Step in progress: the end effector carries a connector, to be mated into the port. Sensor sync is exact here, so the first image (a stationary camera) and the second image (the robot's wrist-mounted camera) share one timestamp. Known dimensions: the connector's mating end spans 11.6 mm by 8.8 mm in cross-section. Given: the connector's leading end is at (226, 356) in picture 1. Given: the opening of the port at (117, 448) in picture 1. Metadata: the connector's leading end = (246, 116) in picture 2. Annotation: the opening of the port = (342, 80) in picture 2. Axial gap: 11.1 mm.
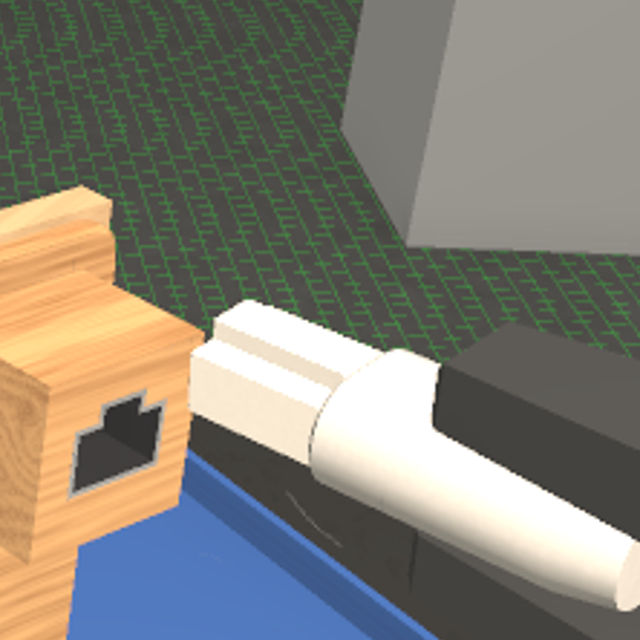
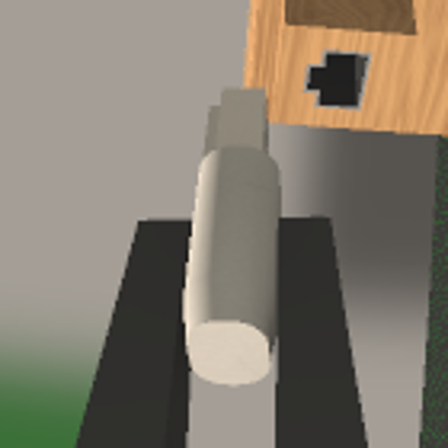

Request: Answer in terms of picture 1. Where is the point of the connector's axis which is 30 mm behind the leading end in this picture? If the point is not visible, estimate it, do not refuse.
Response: (502, 477)

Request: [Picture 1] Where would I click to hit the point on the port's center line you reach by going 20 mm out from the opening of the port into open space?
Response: (263, 535)

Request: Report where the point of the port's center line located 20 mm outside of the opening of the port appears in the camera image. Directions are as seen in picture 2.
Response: (346, 171)

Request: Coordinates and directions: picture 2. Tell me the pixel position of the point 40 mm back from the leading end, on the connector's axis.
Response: (230, 323)

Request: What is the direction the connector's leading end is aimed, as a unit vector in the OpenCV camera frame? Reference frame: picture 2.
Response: [-0.01, -0.60, 0.80]

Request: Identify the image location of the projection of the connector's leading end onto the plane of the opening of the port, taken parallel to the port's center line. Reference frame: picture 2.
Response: (249, 68)

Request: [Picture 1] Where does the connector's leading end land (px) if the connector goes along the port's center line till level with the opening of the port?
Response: (143, 313)

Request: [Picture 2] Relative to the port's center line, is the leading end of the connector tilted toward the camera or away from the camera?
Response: away

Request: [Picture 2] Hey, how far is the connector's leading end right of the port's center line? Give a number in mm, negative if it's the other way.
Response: -15.3

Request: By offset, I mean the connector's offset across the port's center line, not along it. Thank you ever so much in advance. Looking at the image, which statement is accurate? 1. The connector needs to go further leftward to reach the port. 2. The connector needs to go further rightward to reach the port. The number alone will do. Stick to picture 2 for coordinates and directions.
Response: 2

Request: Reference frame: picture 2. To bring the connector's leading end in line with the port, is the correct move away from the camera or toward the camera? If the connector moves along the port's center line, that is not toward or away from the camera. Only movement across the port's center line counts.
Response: away

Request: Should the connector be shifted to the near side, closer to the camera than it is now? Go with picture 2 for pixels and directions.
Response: No

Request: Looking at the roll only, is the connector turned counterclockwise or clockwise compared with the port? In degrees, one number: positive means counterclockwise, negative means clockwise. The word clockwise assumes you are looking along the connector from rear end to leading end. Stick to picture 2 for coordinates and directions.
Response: 7

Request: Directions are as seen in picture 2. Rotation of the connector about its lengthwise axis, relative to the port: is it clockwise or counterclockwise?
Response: counterclockwise
